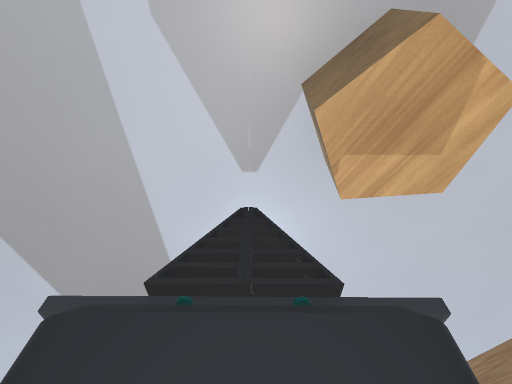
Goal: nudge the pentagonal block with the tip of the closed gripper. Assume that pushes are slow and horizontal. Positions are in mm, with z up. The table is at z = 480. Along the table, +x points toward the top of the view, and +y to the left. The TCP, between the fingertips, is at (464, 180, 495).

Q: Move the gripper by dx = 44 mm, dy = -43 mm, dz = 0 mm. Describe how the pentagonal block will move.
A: It slides along with almost no turn.

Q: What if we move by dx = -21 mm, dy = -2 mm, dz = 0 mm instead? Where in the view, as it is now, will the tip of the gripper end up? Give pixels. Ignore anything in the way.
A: (252, 245)

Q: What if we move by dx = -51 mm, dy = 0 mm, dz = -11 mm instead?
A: (250, 265)
